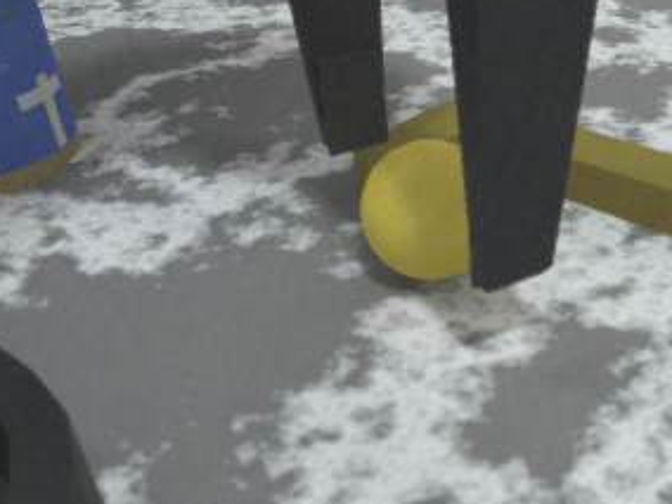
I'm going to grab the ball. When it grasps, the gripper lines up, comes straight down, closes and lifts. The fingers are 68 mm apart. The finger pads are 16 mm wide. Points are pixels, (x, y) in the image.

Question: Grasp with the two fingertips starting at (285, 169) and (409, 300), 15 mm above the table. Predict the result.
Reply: A finger catches its edge, and pushes it aside.
